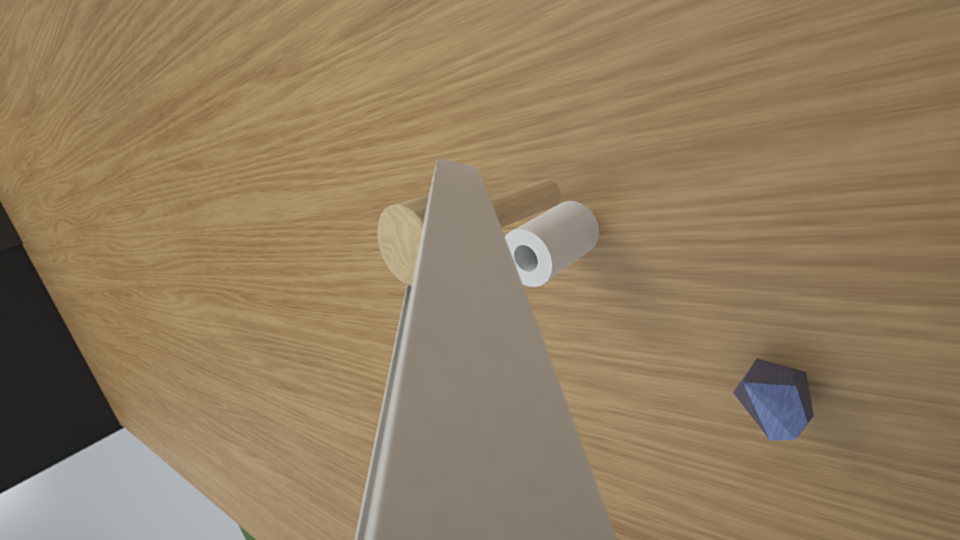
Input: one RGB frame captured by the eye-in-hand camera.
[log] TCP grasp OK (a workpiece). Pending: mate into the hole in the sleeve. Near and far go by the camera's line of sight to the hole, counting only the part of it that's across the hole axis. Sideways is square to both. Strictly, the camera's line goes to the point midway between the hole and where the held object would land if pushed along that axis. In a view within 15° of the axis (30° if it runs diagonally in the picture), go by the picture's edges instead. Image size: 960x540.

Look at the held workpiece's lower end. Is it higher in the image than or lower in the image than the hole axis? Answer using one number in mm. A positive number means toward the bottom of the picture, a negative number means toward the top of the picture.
-12

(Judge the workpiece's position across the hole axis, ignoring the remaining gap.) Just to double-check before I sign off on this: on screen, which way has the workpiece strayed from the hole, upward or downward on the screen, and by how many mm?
Upward, 12 mm
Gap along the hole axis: 3 mm

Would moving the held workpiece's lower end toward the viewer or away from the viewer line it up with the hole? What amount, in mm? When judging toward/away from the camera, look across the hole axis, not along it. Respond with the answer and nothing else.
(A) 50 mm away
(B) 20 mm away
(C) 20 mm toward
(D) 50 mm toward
B
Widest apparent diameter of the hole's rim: 29 px
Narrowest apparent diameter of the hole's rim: 21 px
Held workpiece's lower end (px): (548, 193)

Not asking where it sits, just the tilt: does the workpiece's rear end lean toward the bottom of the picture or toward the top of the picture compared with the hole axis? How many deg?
4° up

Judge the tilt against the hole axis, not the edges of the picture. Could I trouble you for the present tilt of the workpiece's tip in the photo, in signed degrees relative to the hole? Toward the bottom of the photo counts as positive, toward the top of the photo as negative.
+4°
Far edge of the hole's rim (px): (516, 263)
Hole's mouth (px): (525, 258)
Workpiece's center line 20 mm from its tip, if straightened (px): (499, 219)
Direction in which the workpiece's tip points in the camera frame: [0.66, -0.31, 0.68]
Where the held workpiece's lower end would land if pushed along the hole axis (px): (554, 190)
